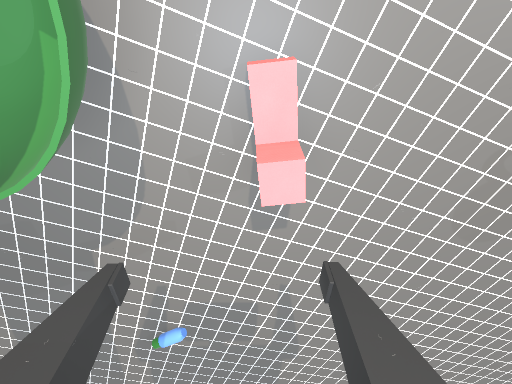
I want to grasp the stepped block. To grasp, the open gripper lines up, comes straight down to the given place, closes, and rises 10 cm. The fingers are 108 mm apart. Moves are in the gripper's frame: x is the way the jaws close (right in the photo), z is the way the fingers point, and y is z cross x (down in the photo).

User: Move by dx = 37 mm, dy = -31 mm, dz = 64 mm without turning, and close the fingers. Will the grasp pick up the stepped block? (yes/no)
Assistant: yes

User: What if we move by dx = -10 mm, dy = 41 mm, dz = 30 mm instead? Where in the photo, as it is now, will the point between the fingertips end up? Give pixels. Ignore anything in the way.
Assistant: (217, 276)

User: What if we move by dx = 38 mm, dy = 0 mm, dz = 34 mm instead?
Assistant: (285, 231)

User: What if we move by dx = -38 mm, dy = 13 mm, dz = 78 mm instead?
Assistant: (186, 207)
